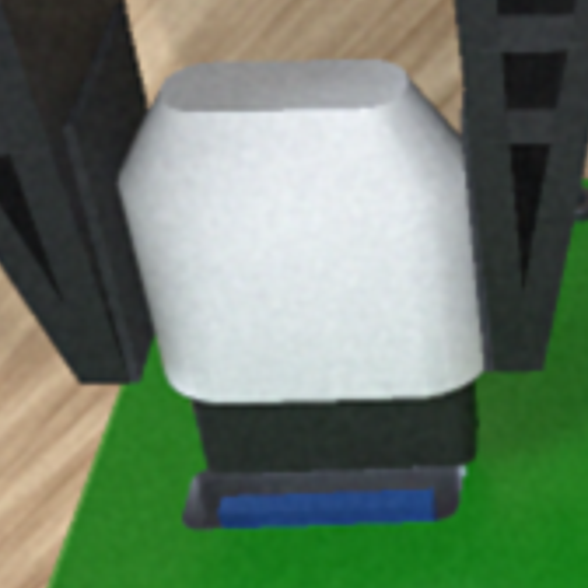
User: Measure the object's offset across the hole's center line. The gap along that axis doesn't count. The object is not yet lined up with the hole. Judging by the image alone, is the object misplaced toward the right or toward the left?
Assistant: Toward the right
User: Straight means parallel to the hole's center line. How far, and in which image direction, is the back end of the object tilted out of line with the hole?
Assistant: 2° to the right
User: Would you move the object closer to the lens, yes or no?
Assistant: Yes
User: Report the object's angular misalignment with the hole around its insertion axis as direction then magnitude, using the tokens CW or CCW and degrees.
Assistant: CCW 2
